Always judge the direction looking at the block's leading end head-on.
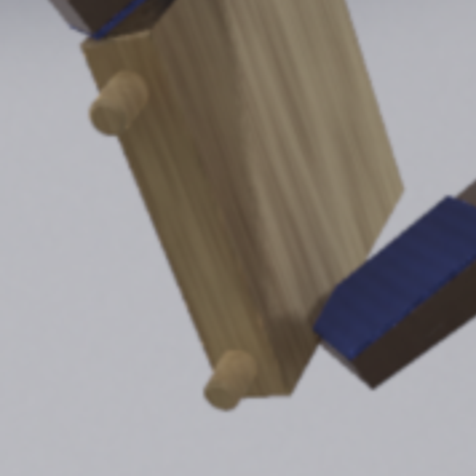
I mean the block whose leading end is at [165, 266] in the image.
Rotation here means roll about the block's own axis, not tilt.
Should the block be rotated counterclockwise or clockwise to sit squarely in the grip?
counterclockwise

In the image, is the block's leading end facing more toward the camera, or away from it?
toward
